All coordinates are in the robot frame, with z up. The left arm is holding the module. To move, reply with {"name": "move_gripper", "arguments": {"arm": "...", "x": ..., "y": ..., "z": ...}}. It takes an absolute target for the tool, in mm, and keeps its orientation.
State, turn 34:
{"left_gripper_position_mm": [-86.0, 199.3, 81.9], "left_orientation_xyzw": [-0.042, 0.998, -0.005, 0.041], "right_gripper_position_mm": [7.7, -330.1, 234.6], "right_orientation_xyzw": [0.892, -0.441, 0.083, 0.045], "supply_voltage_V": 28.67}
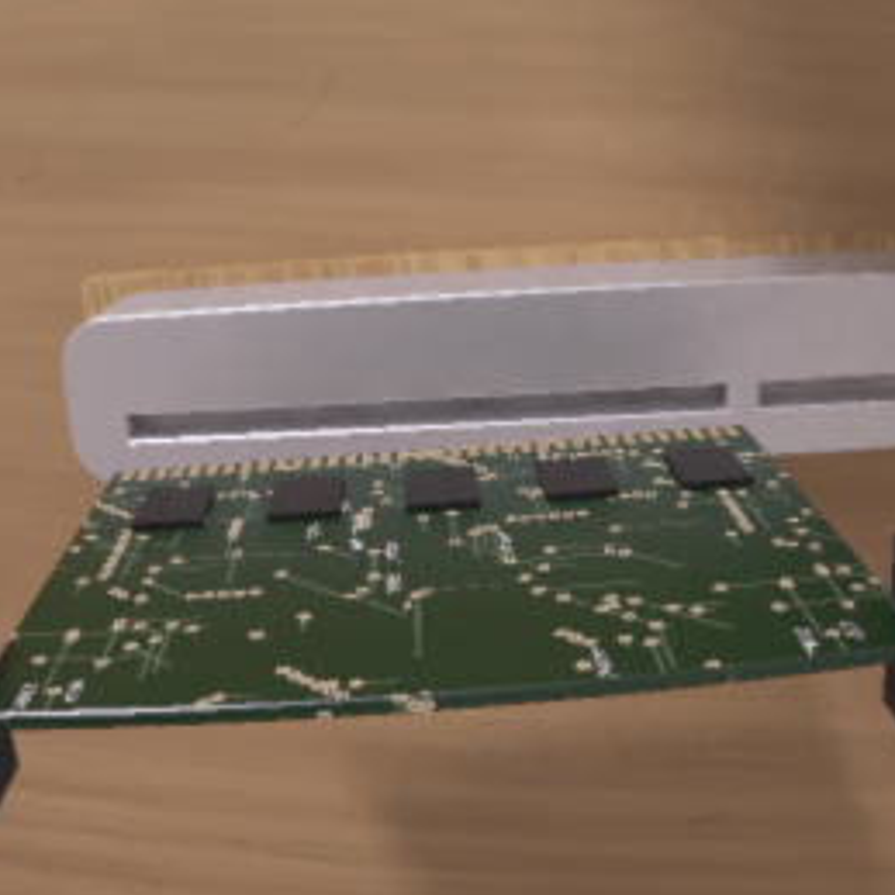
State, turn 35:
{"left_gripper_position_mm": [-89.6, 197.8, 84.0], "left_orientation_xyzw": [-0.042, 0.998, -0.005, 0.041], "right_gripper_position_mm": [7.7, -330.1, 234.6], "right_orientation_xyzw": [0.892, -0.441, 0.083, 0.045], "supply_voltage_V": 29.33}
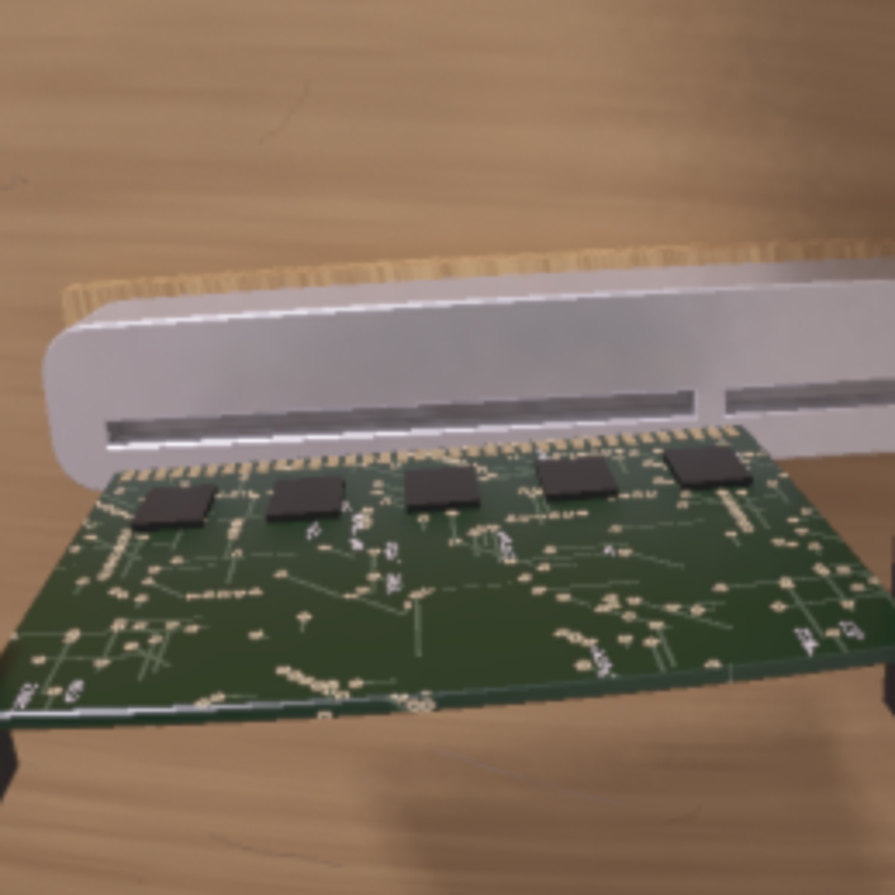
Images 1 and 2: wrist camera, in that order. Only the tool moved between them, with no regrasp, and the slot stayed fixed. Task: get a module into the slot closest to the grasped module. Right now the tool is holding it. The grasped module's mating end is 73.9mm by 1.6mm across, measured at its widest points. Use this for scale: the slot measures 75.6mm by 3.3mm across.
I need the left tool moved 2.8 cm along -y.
{"name": "move_gripper", "arguments": {"arm": "left", "x": -89.6, "y": 169.8, "z": 84.0}}

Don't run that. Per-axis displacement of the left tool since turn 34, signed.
[-3.6, -1.5, 2.1]
